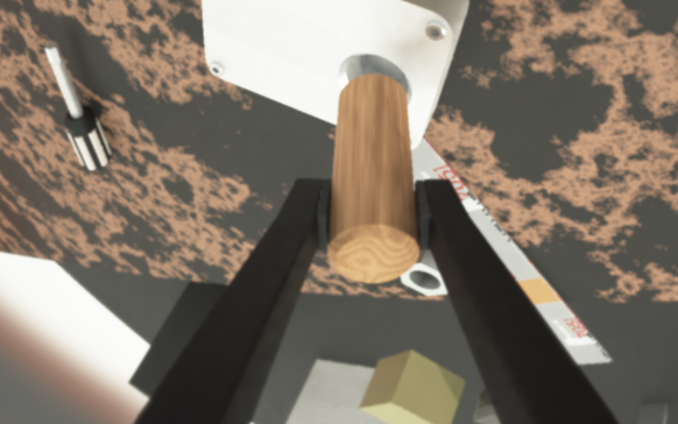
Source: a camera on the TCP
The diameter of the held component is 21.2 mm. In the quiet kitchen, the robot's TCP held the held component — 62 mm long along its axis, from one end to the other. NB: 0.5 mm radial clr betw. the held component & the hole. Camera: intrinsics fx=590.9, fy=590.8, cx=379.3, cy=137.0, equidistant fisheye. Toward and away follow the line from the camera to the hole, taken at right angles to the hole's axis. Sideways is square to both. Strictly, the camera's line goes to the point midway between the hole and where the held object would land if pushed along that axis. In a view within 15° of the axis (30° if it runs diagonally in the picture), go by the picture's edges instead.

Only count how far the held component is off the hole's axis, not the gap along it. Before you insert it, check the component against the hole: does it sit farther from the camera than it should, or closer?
Closer
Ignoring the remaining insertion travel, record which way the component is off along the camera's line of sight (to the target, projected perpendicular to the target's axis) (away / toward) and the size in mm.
Toward, 6 mm
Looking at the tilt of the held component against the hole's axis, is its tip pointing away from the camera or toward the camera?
away
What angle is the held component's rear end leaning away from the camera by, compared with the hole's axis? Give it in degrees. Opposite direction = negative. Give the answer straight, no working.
-15
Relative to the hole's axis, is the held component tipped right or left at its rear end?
right
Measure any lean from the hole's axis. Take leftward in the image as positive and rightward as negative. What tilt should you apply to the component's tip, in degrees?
-17°
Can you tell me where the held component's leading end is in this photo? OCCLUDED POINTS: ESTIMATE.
(372, 98)
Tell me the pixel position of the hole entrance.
(374, 85)
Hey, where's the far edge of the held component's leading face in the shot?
(363, 119)
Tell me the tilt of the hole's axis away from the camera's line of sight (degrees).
46°
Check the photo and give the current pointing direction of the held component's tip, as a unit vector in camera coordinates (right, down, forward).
[-0.01, -0.64, 0.77]
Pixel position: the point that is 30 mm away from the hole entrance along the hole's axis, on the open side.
(337, 148)
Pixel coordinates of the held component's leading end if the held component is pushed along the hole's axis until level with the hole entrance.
(385, 75)
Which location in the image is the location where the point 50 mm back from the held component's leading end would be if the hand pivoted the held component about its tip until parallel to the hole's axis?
(301, 224)
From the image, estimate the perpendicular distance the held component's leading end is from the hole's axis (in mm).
6 mm
